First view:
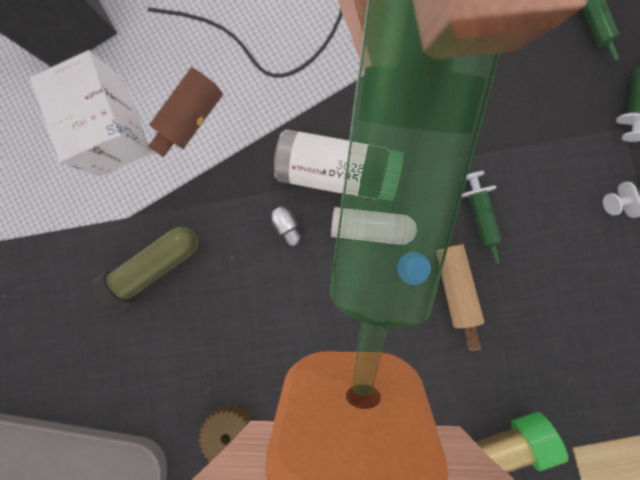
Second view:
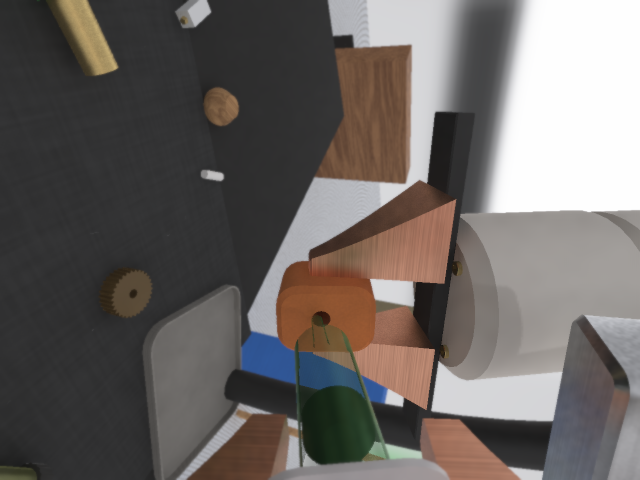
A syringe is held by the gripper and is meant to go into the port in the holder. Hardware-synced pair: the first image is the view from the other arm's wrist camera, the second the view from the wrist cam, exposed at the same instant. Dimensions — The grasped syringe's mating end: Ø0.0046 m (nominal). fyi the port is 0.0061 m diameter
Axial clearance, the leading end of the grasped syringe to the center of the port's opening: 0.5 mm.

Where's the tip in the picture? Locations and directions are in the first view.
(362,388)
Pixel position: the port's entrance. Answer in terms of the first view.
(363,396)
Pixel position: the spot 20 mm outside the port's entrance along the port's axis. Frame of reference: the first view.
(363,289)
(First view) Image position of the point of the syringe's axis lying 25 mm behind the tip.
(386,261)
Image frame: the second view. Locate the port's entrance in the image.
(321,319)
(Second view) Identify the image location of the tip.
(316,320)
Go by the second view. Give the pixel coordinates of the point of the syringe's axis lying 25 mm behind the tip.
(324,362)
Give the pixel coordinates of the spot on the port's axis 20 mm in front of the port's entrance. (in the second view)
(320,359)
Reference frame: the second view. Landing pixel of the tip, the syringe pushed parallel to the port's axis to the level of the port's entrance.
(316,319)
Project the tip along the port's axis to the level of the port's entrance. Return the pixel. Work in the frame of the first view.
(362,390)
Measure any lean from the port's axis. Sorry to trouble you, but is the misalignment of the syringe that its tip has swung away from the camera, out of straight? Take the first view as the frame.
Yes
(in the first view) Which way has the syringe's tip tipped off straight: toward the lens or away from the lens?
Away from the lens, by 6°.
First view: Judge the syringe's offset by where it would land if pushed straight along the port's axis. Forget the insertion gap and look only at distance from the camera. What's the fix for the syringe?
Move it toward the camera.
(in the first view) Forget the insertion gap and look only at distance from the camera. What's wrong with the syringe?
Too far from the camera.
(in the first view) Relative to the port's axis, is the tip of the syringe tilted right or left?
left
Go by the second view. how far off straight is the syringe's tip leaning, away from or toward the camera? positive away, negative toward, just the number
+8°
